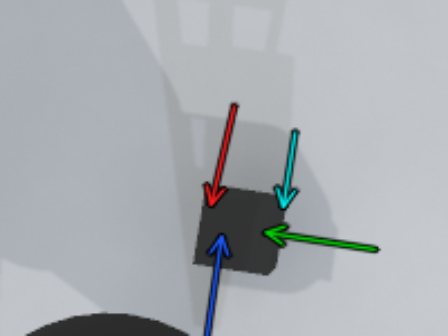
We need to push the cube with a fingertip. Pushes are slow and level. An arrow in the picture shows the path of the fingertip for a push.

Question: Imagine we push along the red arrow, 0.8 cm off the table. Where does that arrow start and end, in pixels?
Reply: From (234, 105) to (211, 204)

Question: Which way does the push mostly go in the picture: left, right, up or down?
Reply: down

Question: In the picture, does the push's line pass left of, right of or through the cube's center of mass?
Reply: Left of it

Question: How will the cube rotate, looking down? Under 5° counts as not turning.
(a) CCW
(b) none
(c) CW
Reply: a
